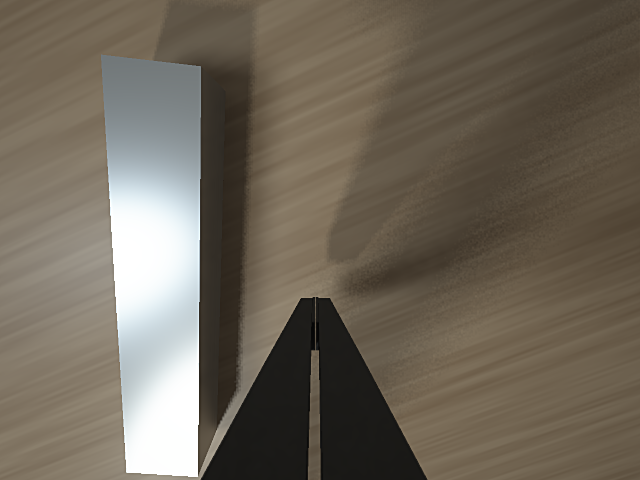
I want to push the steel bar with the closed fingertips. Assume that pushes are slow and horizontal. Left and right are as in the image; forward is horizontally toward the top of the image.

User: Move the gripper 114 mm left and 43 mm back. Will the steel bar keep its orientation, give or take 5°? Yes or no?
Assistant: No
